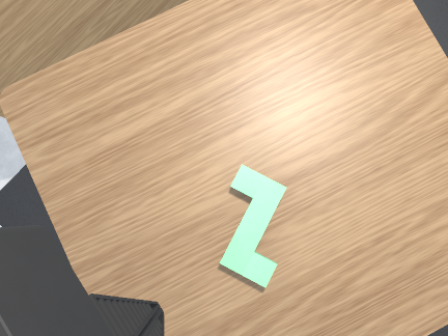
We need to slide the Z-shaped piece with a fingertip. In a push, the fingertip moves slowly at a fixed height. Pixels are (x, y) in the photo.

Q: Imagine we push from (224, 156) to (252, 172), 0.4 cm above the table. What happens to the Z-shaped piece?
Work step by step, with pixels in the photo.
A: In the photo, it goes mostly right.
The center of mass is at (253, 224).
The push's line passes above the center of mass.
Pushing right, above the center of mass, turns it clockwise.
Answer: It slides, and turns clockwise by about 10° (seen from above).
